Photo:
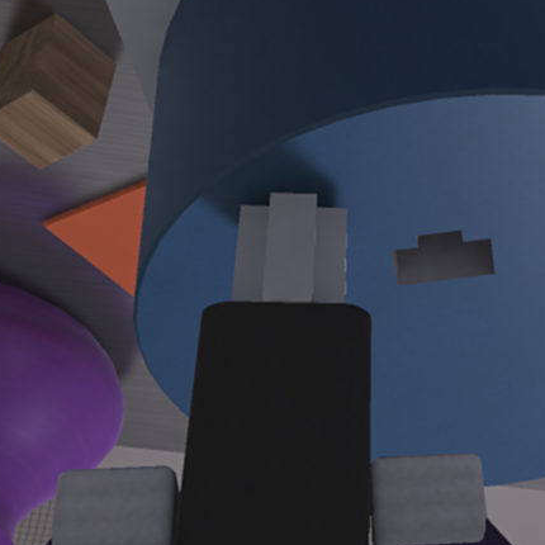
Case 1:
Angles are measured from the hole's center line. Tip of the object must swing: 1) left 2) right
1
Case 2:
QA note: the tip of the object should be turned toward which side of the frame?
Left
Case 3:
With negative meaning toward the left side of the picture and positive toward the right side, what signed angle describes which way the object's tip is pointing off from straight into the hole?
+2°
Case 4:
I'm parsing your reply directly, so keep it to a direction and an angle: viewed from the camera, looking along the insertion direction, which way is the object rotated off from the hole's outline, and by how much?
clockwise 10°
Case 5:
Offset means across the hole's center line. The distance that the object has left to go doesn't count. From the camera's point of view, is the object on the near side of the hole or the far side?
The near side.
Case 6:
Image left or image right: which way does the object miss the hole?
Image left
